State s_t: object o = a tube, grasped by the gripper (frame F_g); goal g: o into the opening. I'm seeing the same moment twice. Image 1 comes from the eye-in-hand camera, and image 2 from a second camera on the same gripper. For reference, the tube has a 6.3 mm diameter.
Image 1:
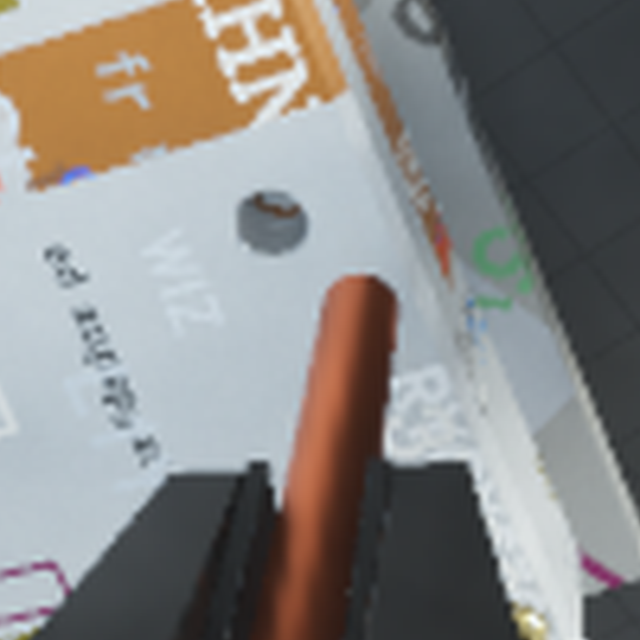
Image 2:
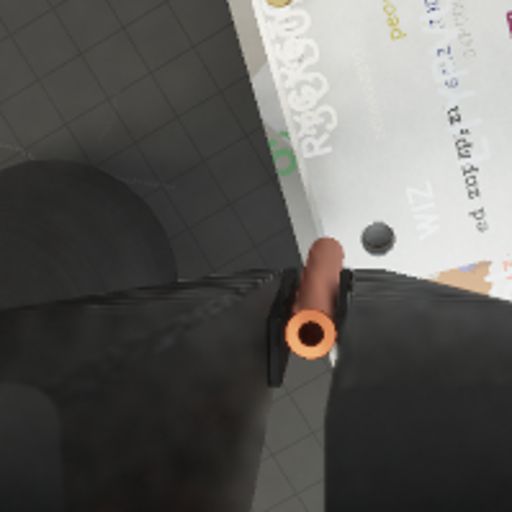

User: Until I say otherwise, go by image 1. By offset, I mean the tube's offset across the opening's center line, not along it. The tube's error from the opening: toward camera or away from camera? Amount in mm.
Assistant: Toward camera, 2.7 mm.
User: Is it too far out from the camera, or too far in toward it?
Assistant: Too far in toward the camera, 2.7 mm.
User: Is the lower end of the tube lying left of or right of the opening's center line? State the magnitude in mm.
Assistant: 9.0 mm right
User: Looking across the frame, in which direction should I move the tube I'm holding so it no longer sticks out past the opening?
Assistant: To the left.
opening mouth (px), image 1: (270, 224)
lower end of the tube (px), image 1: (360, 308)
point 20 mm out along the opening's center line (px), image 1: (243, 317)
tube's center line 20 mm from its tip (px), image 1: (341, 424)
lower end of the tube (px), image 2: (326, 254)
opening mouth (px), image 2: (378, 238)
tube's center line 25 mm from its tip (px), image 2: (321, 281)
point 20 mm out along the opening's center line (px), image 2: (380, 255)
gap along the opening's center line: 19.0 mm
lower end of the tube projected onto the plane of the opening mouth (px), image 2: (329, 238)
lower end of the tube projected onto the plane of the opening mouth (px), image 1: (374, 218)
